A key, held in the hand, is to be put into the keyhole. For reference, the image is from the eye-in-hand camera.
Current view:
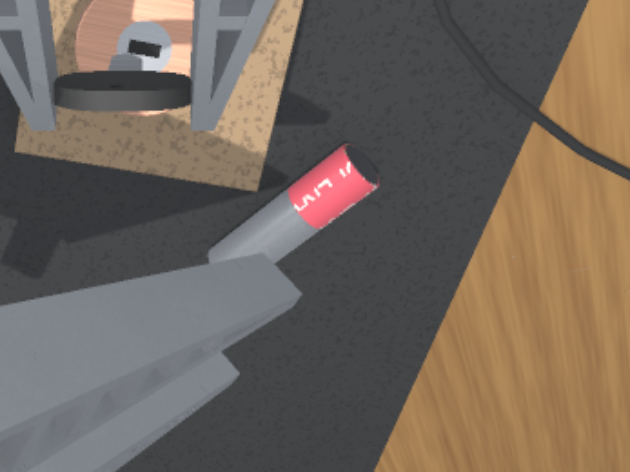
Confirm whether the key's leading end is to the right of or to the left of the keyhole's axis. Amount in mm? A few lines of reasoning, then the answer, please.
Leading end at (128, 59), keyhole at (144, 48)
Gap along the axis ≈ 8.6 mm
Pushed straight in, it lands at (124, 53)
Its miss has a component of 19.8 px left
Scale that way ≈ 4.37 px/mm
Offset = 19.8 / 4.37 = 4.5 mm
Answer: 4.5 mm left

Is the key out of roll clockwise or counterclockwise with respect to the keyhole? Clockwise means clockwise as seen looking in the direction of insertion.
counterclockwise

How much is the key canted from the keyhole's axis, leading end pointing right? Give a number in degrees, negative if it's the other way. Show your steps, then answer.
Leading end at (128, 59)
50 mm back along its center line: (122, 96)
If it were straight, that would be at (155, 100)
The difference has a component of 33.0 px left
At about 6.02 px/mm, that's 33.0 / 6.02 = 5.5 mm
Its tail end leans asin(5.5 / 50) = 6° that way, so its leading end points right
Answer: 6

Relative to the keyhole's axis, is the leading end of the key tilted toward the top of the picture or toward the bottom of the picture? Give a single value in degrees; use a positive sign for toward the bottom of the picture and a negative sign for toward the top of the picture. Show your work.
Leading end at (128, 59)
50 mm back along its center line: (122, 96)
If it were straight, that would be at (155, 100)
The difference has a component of 4.5 px toward the top of the picture
At about 5.99 px/mm, that's 4.5 / 5.99 = 0.8 mm
Its tail end leans asin(0.8 / 50) = 1° that way, so its leading end points toward the bottom of the picture
Answer: 1

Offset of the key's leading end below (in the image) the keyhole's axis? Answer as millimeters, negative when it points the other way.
1.1

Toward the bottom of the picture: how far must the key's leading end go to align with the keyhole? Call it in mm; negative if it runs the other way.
-1.1

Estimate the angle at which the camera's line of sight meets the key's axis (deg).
7

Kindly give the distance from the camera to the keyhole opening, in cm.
20.7 cm

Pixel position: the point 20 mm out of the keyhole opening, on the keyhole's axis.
(154, 61)

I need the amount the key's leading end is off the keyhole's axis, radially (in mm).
4.7
